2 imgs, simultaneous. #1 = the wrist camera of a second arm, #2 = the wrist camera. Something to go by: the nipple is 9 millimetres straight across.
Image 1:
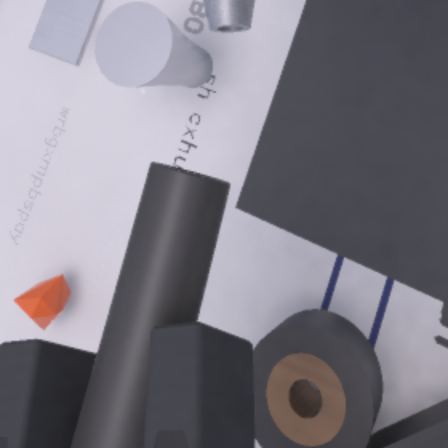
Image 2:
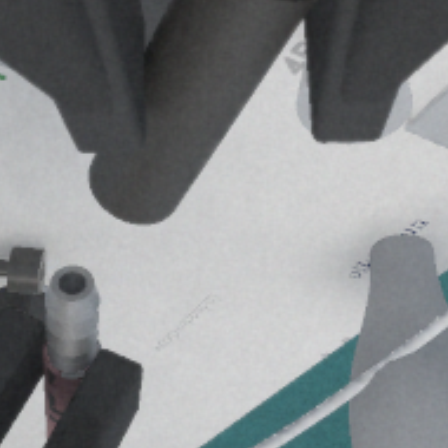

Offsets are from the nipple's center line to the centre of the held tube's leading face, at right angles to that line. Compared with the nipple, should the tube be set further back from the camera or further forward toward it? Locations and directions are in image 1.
Further forward

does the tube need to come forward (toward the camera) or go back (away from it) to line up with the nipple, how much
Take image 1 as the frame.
forward, 6 mm

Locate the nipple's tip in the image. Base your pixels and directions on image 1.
(230, 28)

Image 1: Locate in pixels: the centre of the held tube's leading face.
(191, 172)

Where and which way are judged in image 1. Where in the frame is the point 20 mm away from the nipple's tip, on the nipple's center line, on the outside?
(233, 150)

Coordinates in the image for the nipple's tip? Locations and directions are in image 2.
(72, 283)

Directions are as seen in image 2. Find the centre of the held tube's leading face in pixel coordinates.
(135, 183)

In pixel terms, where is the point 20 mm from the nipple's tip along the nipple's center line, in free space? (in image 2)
(72, 204)

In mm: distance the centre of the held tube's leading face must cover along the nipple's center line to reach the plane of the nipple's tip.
23 mm

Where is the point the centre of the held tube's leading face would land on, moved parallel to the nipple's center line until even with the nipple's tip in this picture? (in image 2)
(127, 275)

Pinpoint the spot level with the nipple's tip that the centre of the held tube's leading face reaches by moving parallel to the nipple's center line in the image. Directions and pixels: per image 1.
(189, 35)

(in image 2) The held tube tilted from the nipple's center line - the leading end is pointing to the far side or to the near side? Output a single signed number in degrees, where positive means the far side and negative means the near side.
+7.8

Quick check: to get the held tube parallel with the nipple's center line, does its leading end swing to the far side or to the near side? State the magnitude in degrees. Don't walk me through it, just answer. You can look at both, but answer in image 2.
7.8 deg to the near side
